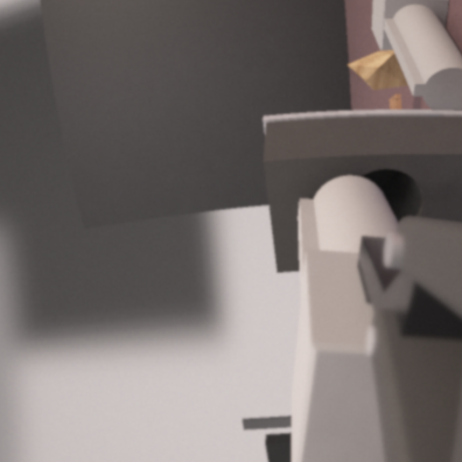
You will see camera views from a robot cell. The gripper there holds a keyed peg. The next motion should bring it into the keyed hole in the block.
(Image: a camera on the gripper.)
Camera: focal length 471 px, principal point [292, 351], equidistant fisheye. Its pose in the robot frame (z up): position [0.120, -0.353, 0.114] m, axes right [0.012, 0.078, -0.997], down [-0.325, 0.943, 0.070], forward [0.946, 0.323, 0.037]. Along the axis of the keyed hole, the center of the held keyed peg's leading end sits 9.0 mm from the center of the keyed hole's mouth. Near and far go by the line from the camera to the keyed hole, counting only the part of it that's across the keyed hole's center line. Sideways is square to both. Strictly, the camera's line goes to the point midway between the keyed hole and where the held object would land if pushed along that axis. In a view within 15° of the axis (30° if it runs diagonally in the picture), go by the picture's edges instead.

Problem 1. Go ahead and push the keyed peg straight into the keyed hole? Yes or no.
No. Tilt the keyed peg's back end 8.8° away from the camera, pivoting on its tip. Turn it 8.5° counterclockwise, as seen from its back end. Move the keyed peg 15.7 mm right and 7.1 mm away from the camera. Then guide it straight in.

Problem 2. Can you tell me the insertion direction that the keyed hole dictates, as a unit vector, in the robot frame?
[0.88, -0.47, 0.00]

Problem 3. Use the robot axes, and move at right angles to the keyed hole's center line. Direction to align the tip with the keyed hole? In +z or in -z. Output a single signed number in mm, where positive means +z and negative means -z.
-17.0

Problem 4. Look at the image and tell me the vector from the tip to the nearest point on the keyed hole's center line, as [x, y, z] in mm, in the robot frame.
[1.2, 2.2, -17.0]

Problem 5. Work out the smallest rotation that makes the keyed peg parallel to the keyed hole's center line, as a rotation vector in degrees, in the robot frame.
[0, -1, -9]

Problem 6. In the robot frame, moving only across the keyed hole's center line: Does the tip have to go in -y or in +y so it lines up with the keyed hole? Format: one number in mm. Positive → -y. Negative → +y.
-2.2

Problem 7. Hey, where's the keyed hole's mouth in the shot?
[384, 205]

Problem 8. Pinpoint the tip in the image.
[349, 211]

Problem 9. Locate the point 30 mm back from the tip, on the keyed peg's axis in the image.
[357, 240]

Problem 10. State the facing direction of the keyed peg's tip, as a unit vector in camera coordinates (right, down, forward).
[0.00, -0.62, 0.79]

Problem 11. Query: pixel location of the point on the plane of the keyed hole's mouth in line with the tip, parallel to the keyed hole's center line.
[346, 201]
